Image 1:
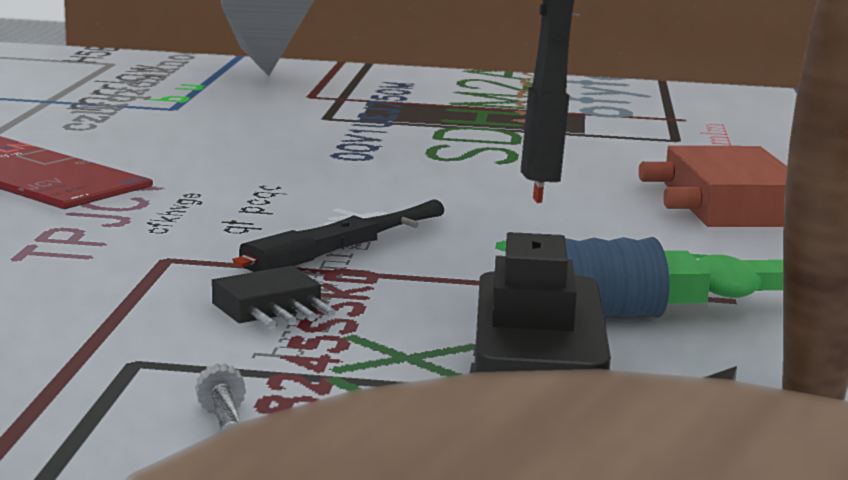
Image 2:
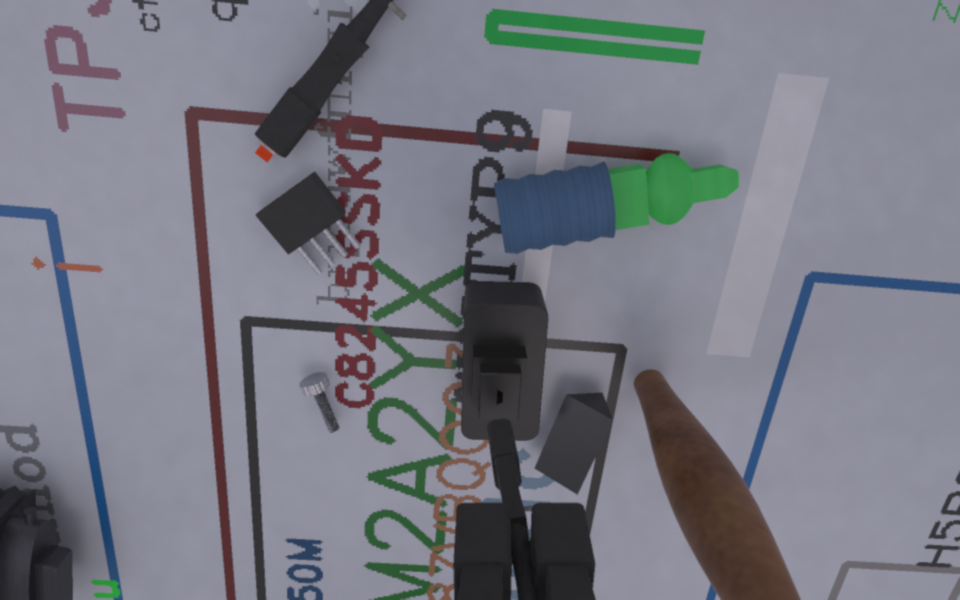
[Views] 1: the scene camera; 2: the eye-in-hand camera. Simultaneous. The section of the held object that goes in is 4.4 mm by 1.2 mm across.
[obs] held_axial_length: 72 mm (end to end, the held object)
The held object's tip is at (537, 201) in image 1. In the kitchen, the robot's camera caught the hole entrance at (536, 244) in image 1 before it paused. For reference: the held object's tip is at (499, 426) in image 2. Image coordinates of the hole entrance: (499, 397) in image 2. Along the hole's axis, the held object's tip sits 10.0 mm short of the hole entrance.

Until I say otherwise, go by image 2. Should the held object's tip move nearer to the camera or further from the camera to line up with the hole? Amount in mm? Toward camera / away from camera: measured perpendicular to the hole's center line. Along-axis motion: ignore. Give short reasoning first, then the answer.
Image 2: tip at (499, 426), hole at (499, 397)
Image 1: tip at (537, 201), hole at (536, 244)
Let g be the gap along the axis, d the offset away from image 2's camera, and s the offset to the right in image 2
s ≈ -0.8 mm
In image 2 it looks 8.0 mm out along the axis: 0.53 g + 0.85 d = 8.0
In image 1 it looks 8.5 mm out along the axis: 0.95 g - 0.31 d + 0.05 s = 8.5
Solving: g = 10.0 mm, d = 3.2 mm
Final answer: 3.2 mm nearer

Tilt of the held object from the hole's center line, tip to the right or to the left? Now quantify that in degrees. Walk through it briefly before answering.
Tip at (499, 426)
50 mm back along its center line: (520, 554)
If it were straight, that would be at (510, 567)
The difference has a component of 11.4 px to the right
At about 4.94 px/mm, that's 11.4 / 4.94 = 2.3 mm
Its rear end leans asin(2.3 / 50) = 3° that way, so its tip points to the left
Final answer: 3° left

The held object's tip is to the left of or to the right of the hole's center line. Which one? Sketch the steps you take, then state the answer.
Tip at (499, 426), hole at (499, 397)
Gap along the axis ≈ 10.0 mm
Pushed straight in, it lands at (497, 407)
Its miss has a component of 2.8 px to the left
Scale that way ≈ 3.44 px/mm
Offset = 2.8 / 3.44 = 0.8 mm
Final answer: left

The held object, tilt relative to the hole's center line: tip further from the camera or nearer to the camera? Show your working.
Tip at (499, 426)
50 mm back along its center line: (520, 554)
If it were straight, that would be at (510, 567)
The difference has a component of 11.9 px nearer to the camera
At about 3.76 px/mm, that's 11.9 / 3.76 = 3.2 mm
Its rear end leans asin(3.2 / 50) = 4° that way, so its tip points further from the camera
Final answer: further
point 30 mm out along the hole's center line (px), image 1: (546, 96)
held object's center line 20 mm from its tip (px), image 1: (548, 98)
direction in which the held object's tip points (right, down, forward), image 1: [-0.08, 0.96, 0.25]
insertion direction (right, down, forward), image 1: [-0.04, 0.95, 0.31]
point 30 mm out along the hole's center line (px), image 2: (505, 462)
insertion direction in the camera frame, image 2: [-0.02, -0.38, 0.92]
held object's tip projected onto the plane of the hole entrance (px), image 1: (534, 250)
